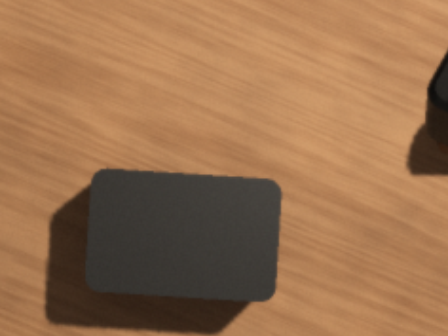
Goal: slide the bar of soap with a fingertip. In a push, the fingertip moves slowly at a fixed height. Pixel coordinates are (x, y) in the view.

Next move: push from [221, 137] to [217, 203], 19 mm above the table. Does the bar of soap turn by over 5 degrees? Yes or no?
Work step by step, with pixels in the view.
In the view, it goes mostly down.
The center of mass is at [180, 235].
The push's line passes right of the center of mass.
Pushing down, right of the center of mass, turns it clockwise.
Answer: Yes
